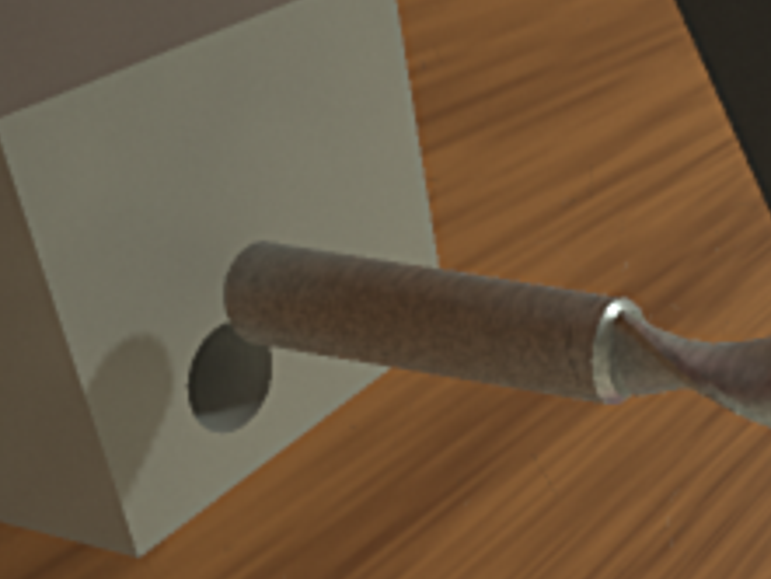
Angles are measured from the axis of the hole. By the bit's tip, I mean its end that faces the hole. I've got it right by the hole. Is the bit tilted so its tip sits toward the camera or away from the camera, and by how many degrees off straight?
Tip away from the camera, 2°
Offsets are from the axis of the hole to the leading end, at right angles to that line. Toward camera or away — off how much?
10.7 mm toward the camera.
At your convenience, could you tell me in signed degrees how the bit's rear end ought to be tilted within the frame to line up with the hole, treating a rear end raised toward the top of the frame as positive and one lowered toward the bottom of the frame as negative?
-3°
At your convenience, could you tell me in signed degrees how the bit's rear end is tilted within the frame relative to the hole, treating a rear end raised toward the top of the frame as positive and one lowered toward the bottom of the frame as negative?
+3°
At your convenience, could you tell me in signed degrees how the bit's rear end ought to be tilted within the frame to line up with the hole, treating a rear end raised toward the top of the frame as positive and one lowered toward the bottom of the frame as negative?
-3°
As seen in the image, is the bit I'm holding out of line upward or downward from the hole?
upward
